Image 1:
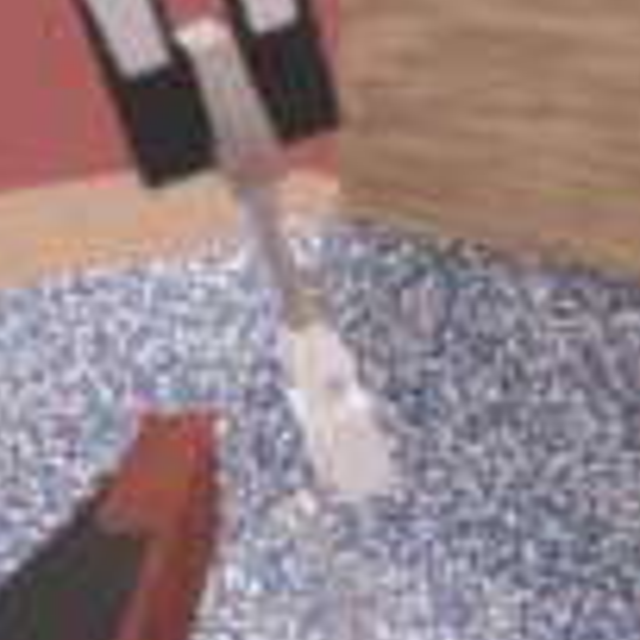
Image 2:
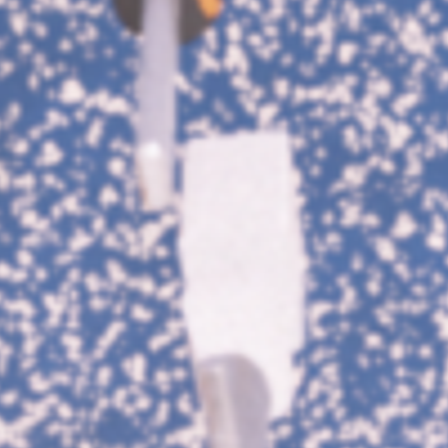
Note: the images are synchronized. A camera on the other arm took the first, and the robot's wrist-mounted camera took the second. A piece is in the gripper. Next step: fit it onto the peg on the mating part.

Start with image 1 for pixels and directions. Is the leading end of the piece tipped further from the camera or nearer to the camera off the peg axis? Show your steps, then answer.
If it were straight, the piece would be seen about 63° from end-on
It's seen about 55° from end-on
Its tail end leans 63 - 55 = 8° nearer to the camera, so its leading end points further from the camera
Answer: further
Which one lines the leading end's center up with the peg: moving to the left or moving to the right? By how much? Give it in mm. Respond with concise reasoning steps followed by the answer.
Leading end at (356, 476), peg at (306, 499)
Gap along the axis ≈ 1.0 mm
Pushed straight on, it lands at (358, 482)
Its miss has a component of 54.4 px to the right
Scale that way ≈ 7.95 px/mm
Offset = 54.4 / 7.95 = 6.8 mm
Answer: left, 6.8 mm
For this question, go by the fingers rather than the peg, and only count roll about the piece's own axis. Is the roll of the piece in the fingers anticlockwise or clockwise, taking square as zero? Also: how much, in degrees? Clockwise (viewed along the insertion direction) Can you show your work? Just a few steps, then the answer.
Across its leading end, its midline runs from (329, 488) to (382, 463)
Square in the fingers, that would run from (328, 486) to (383, 465)
So it's rolled about 7° anticlockwise
Answer: anticlockwise, 7°
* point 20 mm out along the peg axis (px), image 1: (257, 359)
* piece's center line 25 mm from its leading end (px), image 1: (297, 310)
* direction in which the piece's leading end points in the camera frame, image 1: [0.24, 0.77, 0.59]
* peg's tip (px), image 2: (152, 181)
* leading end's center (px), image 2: (245, 195)
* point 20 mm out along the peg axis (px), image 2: (146, 309)
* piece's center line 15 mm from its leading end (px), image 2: (240, 316)
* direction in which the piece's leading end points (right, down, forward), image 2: [0.02, -0.71, 0.71]
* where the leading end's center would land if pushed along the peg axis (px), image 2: (245, 189)
